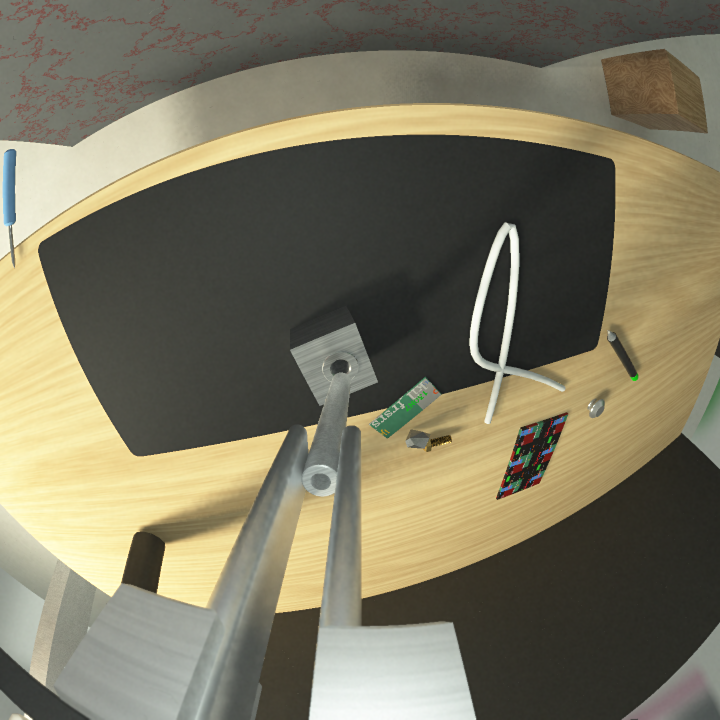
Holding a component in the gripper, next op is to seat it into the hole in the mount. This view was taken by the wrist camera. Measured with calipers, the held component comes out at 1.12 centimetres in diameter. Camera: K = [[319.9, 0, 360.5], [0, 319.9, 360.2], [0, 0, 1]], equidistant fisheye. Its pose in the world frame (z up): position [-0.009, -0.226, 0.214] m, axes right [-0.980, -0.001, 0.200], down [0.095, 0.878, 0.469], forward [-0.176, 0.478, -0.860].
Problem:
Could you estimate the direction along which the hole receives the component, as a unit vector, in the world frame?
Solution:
[0.00, 0.00, -1.00]

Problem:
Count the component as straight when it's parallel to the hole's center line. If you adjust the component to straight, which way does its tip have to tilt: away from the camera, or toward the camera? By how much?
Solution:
Toward the camera, 18 degrees

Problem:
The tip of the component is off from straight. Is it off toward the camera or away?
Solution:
away

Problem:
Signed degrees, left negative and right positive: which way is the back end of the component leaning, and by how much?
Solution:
-7°

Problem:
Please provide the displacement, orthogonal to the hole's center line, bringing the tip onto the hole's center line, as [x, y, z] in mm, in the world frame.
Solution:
[-1.6, -1.3, 0.0]

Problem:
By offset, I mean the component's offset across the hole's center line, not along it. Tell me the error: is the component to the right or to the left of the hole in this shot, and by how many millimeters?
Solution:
To the left, 2 millimeters

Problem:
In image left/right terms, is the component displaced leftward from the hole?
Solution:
Yes

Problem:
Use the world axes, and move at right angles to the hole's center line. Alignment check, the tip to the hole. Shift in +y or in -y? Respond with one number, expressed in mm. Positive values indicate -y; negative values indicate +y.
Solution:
1

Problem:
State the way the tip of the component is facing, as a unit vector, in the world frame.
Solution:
[-0.19, 0.28, -0.94]

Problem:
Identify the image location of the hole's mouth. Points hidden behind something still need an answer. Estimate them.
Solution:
[340, 368]

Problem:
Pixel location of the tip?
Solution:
[341, 381]

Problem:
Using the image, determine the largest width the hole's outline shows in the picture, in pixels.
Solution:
19

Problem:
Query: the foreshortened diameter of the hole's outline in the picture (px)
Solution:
16

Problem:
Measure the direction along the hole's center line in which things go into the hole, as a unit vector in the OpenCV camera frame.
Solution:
[-0.20, -0.47, 0.86]

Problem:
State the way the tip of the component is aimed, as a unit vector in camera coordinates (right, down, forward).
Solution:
[0.00, -0.21, 0.98]

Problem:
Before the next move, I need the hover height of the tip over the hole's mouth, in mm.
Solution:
13

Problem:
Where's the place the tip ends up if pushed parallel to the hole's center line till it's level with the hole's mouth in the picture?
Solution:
[338, 370]
